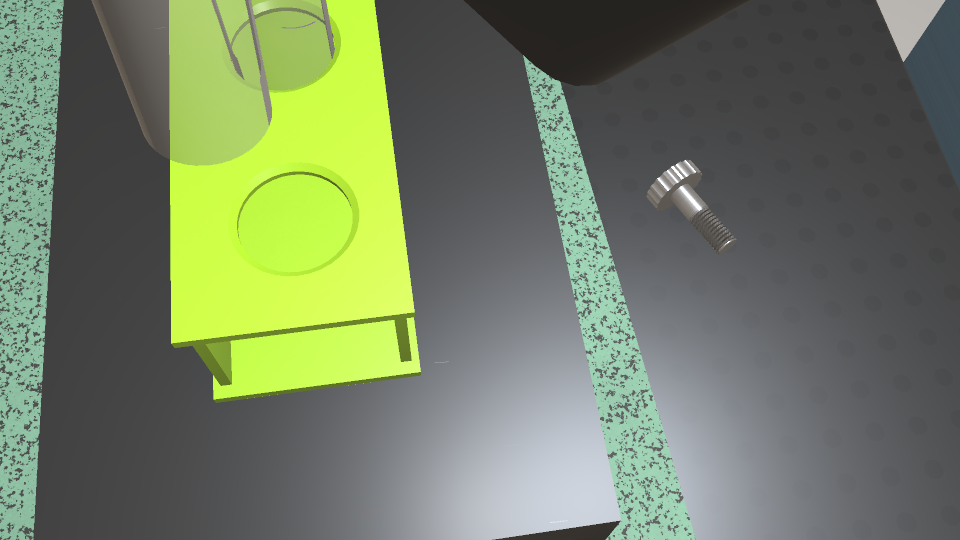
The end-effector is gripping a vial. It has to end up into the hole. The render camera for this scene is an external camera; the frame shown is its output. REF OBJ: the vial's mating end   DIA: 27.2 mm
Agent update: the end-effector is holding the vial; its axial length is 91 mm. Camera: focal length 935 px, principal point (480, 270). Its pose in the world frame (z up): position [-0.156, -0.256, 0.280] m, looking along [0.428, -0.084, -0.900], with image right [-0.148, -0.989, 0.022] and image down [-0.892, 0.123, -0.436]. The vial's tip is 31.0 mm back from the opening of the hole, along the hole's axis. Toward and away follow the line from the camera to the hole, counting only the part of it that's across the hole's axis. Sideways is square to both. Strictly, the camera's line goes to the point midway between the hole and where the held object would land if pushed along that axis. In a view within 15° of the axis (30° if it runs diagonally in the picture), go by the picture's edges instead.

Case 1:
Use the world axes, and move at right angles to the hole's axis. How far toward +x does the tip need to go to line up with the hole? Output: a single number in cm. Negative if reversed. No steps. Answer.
-0.90
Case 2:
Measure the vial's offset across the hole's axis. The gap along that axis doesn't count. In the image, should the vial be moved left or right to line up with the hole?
Right
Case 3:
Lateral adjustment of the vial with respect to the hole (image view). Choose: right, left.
Right
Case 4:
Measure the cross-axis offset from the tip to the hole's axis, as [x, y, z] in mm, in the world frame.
[-9.0, -12.8, 0.0]
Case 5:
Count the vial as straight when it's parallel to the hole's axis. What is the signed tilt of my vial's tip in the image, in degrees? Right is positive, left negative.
-4°
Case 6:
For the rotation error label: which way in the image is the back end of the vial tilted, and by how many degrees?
Right, 4°
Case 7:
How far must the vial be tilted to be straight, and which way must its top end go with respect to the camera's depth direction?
4 degrees, top end toward the camera
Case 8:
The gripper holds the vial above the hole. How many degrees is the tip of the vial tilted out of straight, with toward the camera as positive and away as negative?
+4°
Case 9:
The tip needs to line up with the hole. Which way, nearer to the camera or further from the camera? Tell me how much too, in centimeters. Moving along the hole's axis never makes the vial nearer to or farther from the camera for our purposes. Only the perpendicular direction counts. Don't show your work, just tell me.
1.19 cm nearer
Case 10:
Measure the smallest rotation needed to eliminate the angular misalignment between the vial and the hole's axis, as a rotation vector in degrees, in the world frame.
[-3, -4, 0]
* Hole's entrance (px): (294, 217)
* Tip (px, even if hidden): (208, 117)
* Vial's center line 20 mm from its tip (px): (188, 50)
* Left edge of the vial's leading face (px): (150, 132)
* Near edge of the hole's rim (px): (312, 265)
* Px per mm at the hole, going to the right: 4.2
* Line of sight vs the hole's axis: 31°
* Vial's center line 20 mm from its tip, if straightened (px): (183, 57)
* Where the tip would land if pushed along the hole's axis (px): (238, 191)
